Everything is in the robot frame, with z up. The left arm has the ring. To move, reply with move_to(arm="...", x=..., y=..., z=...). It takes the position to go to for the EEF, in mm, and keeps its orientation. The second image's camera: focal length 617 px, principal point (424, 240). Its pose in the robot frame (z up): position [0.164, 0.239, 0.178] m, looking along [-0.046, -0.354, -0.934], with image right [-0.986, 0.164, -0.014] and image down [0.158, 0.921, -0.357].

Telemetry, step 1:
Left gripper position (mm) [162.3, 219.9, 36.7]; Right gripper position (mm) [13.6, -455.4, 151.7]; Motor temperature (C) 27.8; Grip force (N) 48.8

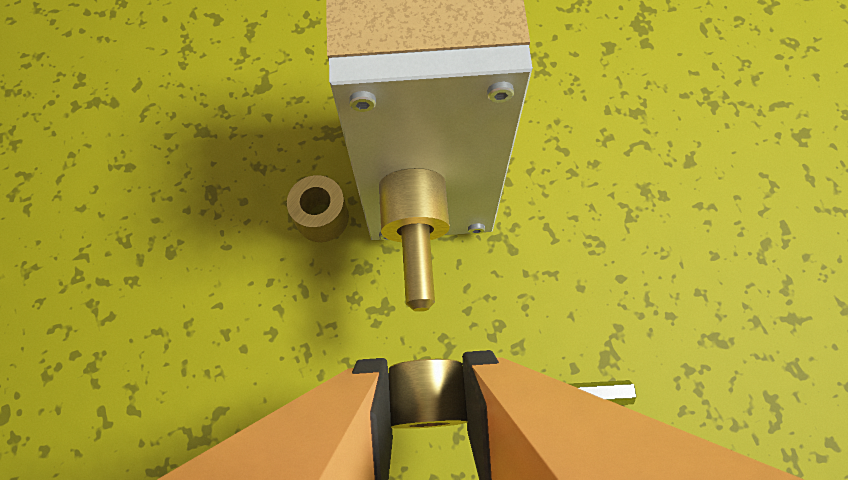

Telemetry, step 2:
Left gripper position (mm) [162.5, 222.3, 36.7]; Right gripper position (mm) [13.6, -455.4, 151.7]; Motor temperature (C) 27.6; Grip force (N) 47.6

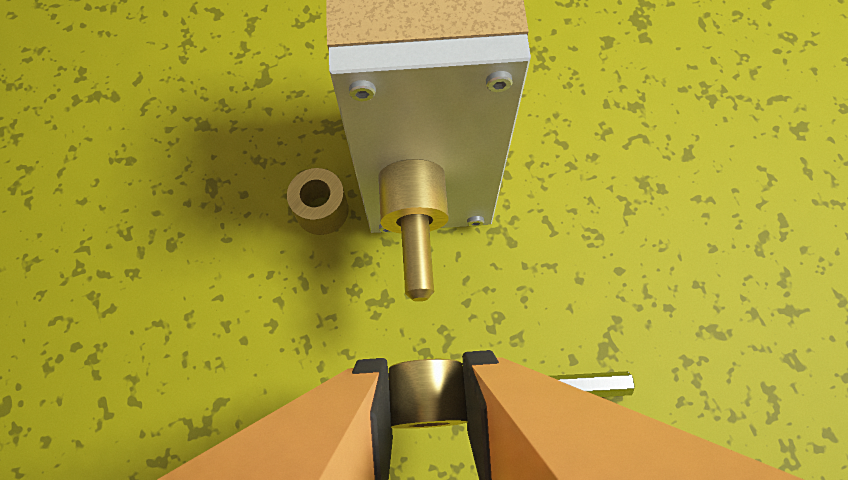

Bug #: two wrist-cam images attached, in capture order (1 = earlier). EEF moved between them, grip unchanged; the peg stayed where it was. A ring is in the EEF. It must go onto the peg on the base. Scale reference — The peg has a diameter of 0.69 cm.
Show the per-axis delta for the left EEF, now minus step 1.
[0.2, 2.4, 0.0]
